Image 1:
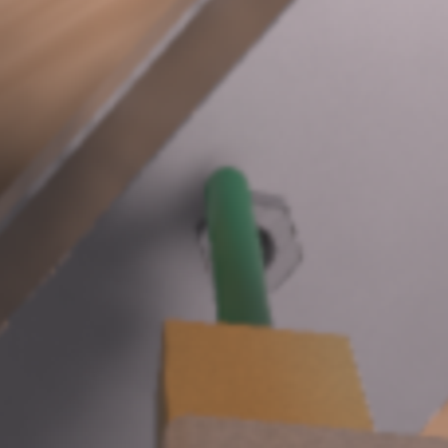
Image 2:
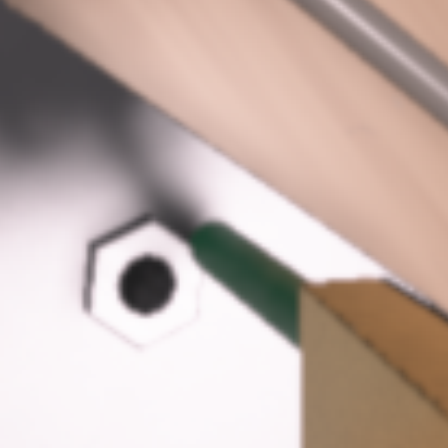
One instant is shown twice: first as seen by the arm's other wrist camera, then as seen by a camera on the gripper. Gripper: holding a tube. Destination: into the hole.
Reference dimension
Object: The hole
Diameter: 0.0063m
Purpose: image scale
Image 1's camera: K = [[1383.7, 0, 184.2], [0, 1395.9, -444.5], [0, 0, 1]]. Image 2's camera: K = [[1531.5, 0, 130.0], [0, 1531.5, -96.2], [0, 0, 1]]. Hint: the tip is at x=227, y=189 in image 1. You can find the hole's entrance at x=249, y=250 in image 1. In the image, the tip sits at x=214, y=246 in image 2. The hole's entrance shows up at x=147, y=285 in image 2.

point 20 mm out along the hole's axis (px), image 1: x=260, y=335
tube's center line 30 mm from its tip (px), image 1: x=243, y=310
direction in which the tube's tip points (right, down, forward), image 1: [-0.03, 0.01, 1.00]
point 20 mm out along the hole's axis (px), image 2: x=197, y=335
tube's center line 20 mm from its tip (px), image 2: x=276, y=293
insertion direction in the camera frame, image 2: [-0.23, 0.00, 0.97]
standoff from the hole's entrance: 0.2 mm
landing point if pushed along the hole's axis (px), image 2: x=214, y=246
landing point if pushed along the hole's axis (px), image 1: x=227, y=189

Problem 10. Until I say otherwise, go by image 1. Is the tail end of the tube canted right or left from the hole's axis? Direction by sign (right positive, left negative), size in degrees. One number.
1

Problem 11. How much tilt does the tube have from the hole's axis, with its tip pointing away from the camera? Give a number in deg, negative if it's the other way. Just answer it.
1

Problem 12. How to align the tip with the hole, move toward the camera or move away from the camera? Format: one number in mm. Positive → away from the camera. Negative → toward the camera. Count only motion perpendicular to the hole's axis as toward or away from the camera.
8.4

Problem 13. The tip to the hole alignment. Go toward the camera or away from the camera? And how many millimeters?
away, 8.4 mm
